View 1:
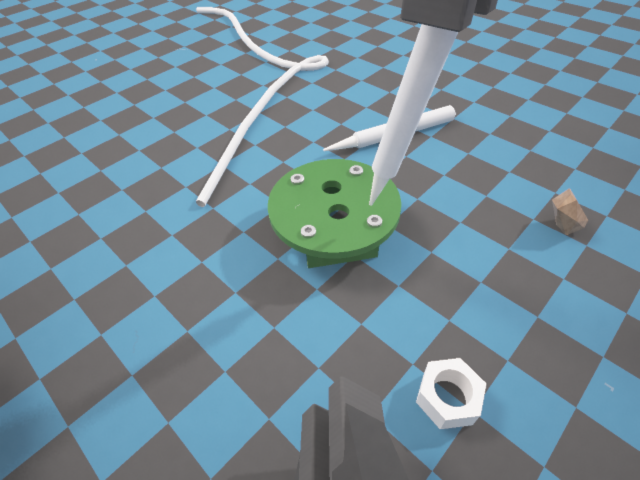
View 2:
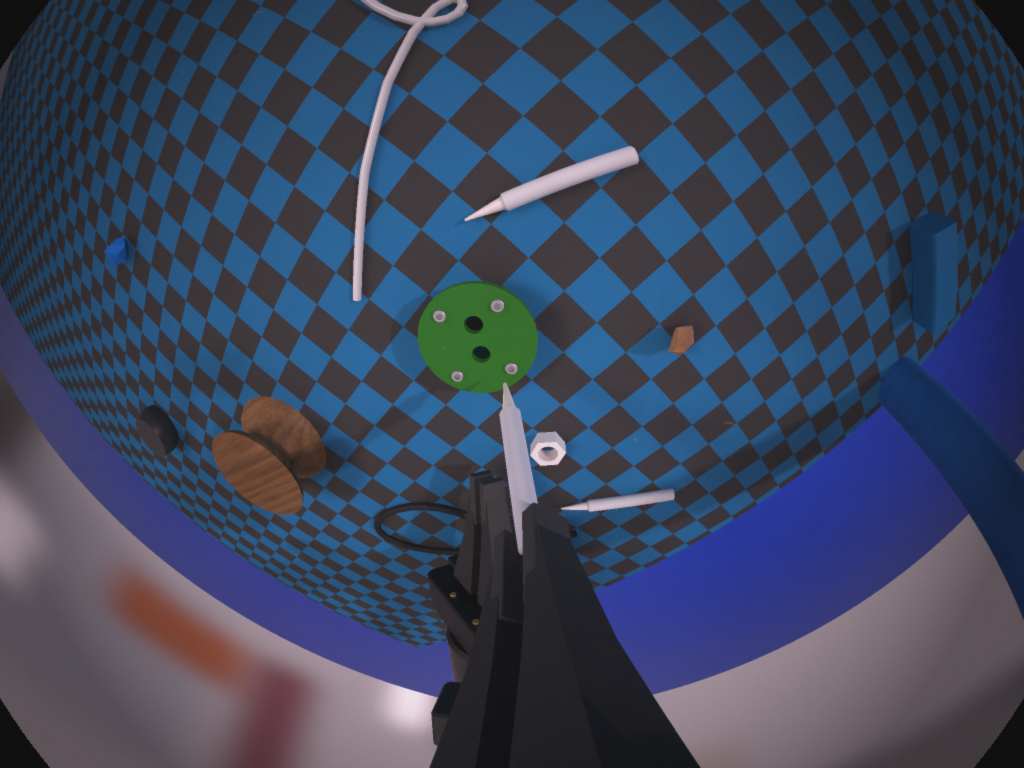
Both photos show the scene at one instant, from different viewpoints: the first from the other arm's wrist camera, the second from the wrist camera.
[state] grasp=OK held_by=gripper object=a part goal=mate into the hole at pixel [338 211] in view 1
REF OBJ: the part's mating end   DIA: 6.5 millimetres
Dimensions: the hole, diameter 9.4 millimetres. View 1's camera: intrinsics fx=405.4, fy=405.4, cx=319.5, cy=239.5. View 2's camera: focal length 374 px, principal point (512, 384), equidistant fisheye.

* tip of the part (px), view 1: (370, 204)
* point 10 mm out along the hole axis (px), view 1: (338, 194)
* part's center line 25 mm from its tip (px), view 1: (388, 160)
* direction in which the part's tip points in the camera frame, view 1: [-0.13, 0.53, 0.84]
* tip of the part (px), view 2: (505, 383)
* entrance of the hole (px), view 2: (481, 354)
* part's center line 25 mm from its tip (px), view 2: (511, 421)
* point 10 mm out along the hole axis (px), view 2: (478, 364)
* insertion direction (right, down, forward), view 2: [0.06, -0.53, 0.85]
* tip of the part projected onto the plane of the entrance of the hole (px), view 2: (506, 370)
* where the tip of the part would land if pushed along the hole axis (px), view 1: (369, 225)

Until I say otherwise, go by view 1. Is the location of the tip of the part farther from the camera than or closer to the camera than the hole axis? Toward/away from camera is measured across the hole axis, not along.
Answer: closer

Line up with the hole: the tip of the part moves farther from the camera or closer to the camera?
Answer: farther

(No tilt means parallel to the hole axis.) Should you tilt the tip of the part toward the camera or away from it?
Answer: toward

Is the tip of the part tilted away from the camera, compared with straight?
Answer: Yes
